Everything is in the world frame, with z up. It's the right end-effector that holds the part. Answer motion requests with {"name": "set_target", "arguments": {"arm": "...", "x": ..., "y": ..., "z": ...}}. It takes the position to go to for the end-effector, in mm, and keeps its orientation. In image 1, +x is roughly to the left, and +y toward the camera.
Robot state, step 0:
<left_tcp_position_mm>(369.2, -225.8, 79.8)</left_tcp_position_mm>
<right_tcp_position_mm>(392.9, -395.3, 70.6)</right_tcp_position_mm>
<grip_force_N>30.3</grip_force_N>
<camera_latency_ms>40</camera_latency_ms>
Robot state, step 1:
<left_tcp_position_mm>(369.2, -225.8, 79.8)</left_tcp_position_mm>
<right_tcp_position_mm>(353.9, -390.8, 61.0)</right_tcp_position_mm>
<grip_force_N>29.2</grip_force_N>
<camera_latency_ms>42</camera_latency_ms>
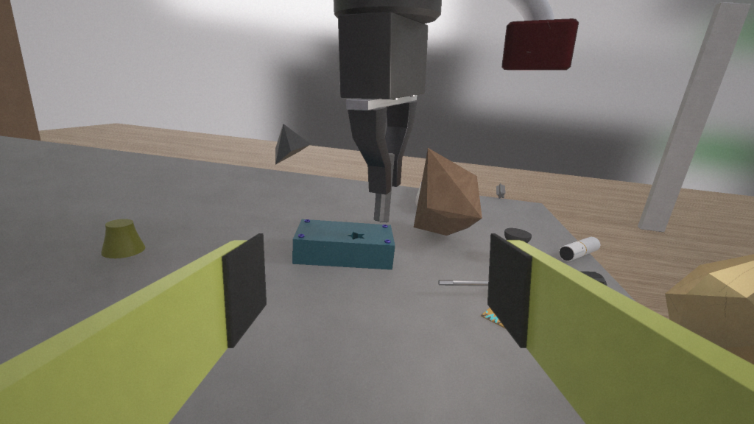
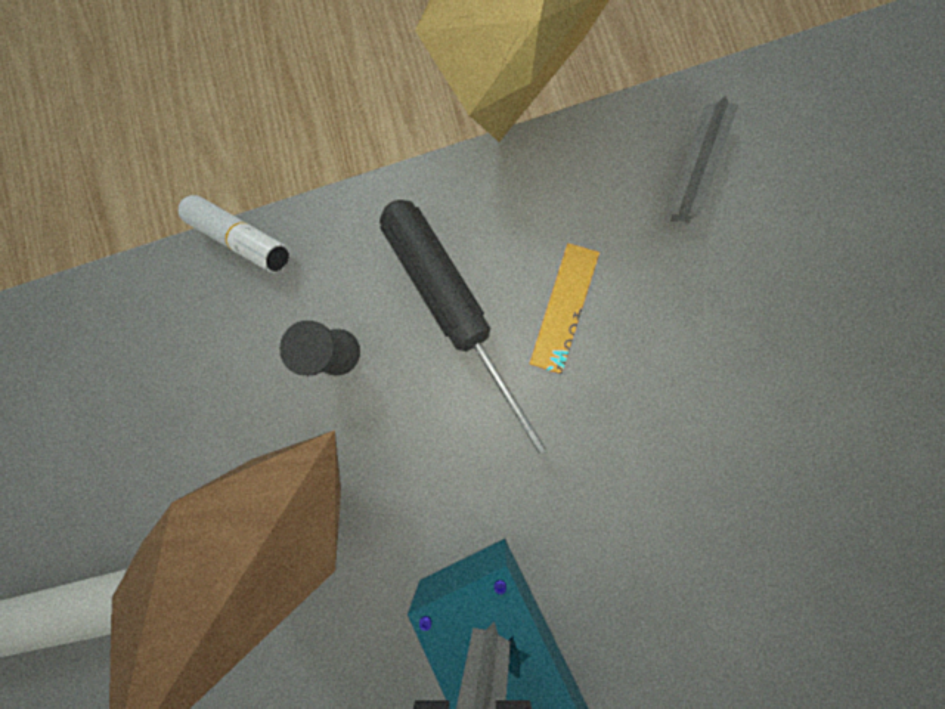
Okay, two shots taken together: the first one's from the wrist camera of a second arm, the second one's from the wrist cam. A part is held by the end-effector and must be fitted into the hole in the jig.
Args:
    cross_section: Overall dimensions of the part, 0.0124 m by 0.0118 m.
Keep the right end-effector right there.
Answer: {"name": "set_target", "arguments": {"arm": "right", "x": 353.9, "y": -390.8, "z": 61.0}}
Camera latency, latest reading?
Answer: 42 ms
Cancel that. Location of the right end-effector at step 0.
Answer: (392.9, -395.3, 70.6)
